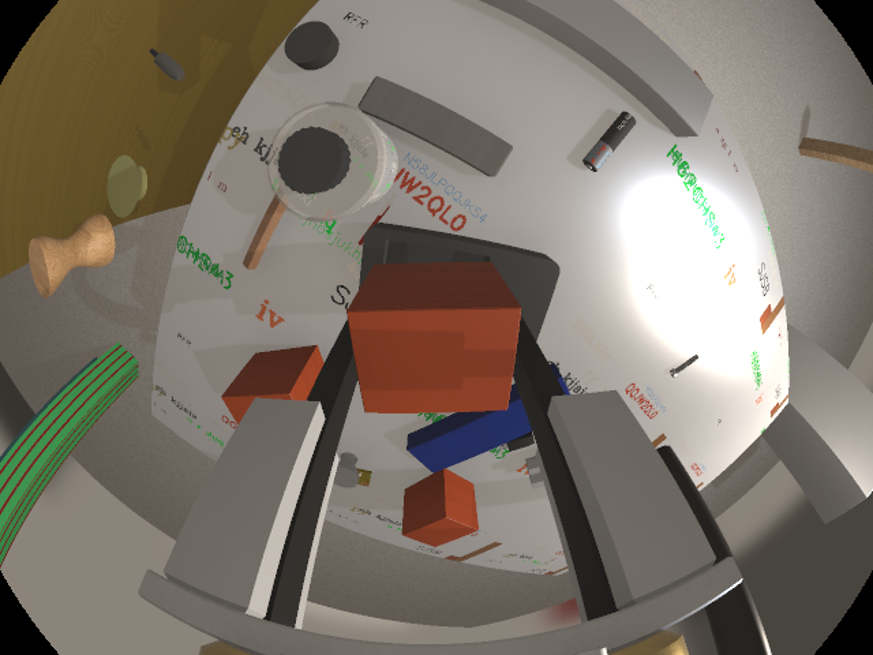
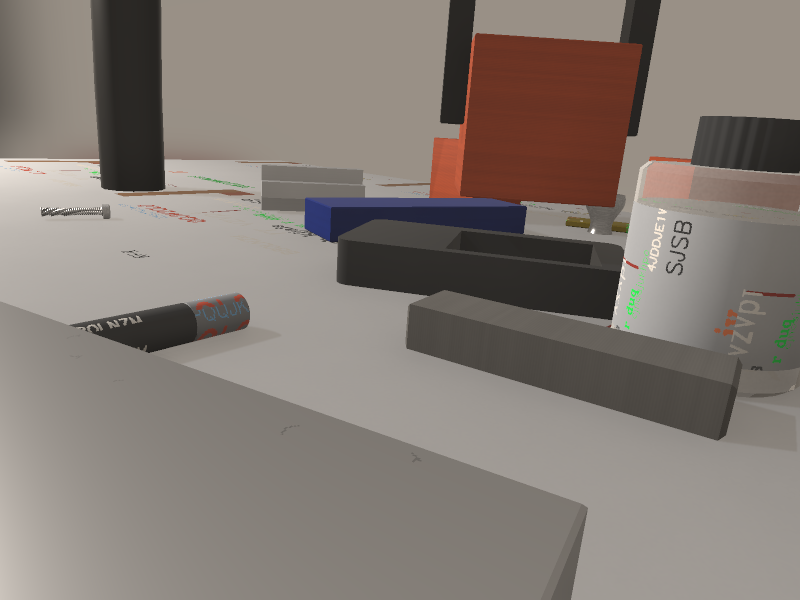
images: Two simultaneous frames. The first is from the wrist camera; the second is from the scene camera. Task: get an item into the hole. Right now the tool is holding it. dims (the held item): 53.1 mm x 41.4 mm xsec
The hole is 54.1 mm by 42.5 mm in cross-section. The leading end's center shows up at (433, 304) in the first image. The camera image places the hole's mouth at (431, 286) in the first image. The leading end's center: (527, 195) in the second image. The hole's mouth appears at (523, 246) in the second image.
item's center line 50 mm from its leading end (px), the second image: (545, 52)
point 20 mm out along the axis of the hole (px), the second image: (530, 193)
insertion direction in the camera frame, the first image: [-0.02, -0.46, 0.89]
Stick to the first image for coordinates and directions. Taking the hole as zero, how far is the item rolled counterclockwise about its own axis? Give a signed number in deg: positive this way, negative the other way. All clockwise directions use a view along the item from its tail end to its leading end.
+11
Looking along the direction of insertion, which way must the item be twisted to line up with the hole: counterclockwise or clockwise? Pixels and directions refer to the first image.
clockwise
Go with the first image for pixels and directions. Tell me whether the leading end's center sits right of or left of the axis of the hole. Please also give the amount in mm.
right, 1 mm
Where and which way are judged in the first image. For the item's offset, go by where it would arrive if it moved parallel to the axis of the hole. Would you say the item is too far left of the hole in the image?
No
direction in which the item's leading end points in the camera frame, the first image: [-0.02, -0.46, 0.89]
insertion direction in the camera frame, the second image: [-0.07, 0.96, 0.28]
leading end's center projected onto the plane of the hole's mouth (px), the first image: (433, 290)
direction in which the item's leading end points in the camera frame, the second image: [-0.07, 0.96, 0.28]
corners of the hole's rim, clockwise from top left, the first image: (386, 239), (490, 257), (472, 329), (377, 314)
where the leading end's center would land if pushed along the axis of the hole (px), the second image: (520, 245)
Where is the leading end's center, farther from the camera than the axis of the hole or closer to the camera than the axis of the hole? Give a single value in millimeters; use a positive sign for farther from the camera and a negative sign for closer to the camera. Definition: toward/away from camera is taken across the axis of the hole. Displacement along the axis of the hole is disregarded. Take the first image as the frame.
+2
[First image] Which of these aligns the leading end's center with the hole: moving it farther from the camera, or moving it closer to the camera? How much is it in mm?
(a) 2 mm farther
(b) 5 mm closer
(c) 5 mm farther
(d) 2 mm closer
d
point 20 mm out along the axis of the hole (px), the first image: (431, 300)
